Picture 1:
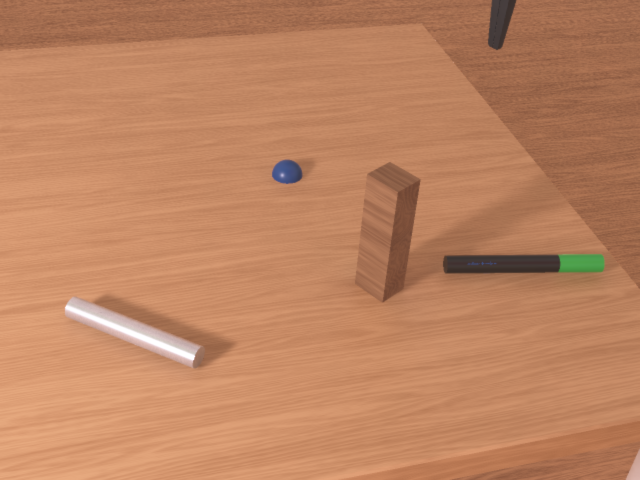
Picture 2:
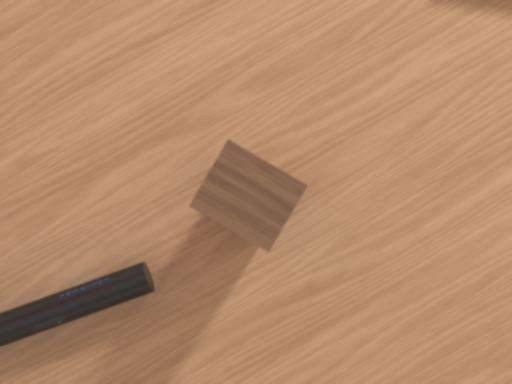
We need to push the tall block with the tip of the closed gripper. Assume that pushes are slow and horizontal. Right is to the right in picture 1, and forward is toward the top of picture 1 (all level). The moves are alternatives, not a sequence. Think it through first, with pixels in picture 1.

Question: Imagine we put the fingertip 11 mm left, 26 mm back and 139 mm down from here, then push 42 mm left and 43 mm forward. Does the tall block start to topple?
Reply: Center of mass: [386, 234]
Path: [451, 233] to [391, 197]
The push is 93 mm up, and the edge of the base is 16 mm past the center of mass.
Tipping takes table friction over about 0.2, and most tables have more.
Answer: Yes

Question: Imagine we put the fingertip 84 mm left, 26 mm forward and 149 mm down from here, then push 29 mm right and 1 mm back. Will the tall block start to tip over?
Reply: Center of mass: [386, 234]
Path: [350, 197] to [387, 200]
The push is 83 mm up, and the edge of the base is 18 mm past the center of mass.
Tipping takes table friction over about 0.2, and most tables have more.
Answer: Yes
